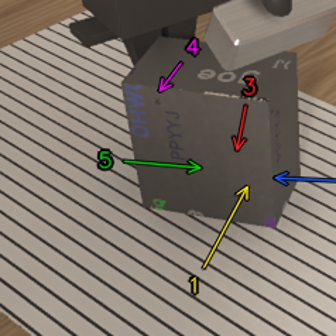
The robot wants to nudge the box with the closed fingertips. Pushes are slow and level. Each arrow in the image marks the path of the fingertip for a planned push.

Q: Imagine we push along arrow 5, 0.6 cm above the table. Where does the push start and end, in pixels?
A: From (124, 161) to (200, 167)

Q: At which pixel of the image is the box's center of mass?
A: (217, 132)

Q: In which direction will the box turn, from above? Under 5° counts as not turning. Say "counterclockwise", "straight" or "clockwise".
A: clockwise
